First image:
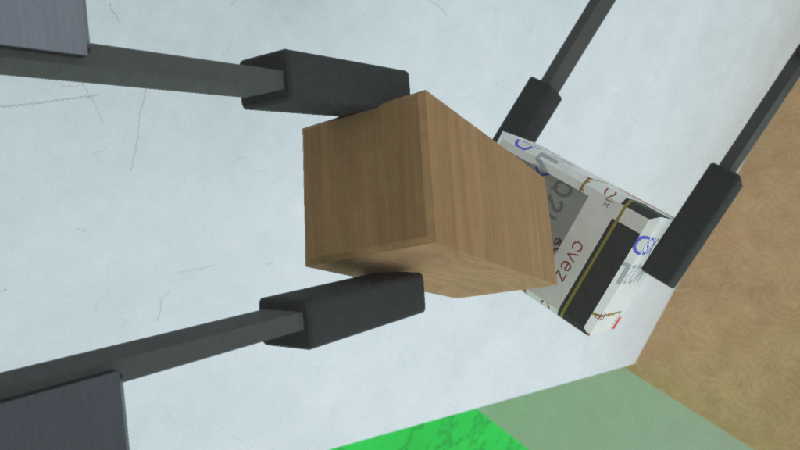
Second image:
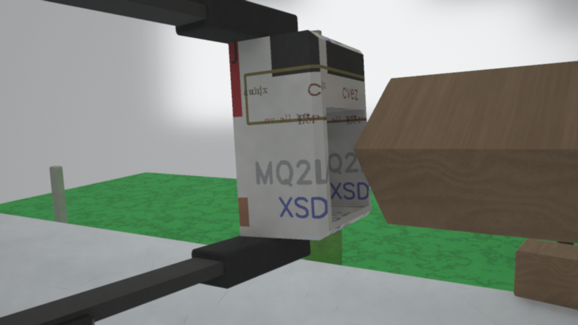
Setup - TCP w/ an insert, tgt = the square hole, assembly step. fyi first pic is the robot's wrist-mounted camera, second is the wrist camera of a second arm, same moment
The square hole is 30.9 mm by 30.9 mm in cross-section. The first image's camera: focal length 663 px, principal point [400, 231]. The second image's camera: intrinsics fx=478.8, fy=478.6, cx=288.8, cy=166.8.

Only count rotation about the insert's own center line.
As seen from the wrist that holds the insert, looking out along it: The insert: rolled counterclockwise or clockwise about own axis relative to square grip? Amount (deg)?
8° counterclockwise

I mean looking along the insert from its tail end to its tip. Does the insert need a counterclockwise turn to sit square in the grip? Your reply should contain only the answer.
no

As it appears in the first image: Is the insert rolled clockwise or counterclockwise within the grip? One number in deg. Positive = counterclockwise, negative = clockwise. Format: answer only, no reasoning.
8

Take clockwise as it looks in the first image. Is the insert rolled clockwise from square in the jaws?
no
